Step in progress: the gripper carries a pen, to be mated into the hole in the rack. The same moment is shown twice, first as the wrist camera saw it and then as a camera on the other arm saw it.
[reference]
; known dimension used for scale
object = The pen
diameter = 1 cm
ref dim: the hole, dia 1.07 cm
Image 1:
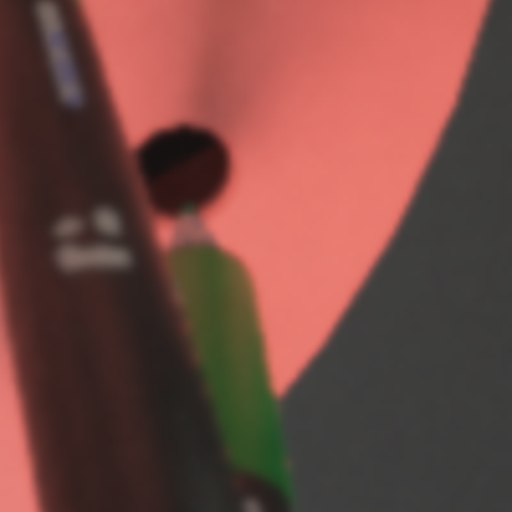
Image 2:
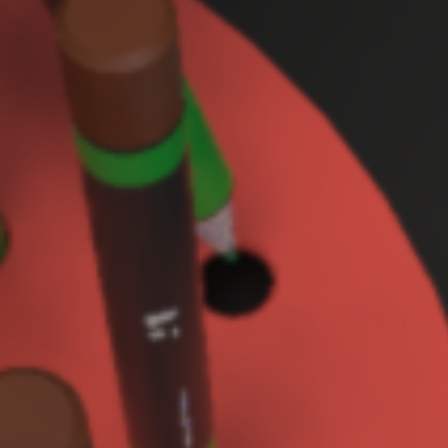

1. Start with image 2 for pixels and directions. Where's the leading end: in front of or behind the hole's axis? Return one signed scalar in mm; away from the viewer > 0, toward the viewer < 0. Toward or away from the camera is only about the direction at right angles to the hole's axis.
0

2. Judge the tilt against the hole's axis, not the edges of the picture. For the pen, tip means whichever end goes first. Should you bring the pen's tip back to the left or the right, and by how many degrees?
The left, 12°
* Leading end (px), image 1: (188, 210)
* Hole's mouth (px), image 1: (180, 175)
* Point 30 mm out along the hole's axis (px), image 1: (245, 356)
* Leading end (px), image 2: (231, 257)
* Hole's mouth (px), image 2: (233, 278)
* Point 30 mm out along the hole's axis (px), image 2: (226, 160)
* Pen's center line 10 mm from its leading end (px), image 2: (212, 221)
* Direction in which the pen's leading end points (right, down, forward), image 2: [0.22, 0.45, 0.87]
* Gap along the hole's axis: 6 mm
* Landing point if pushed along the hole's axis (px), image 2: (232, 280)
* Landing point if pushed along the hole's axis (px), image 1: (177, 177)

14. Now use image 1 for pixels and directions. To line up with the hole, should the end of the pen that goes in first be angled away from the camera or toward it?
toward

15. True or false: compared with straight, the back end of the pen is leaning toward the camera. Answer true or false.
true
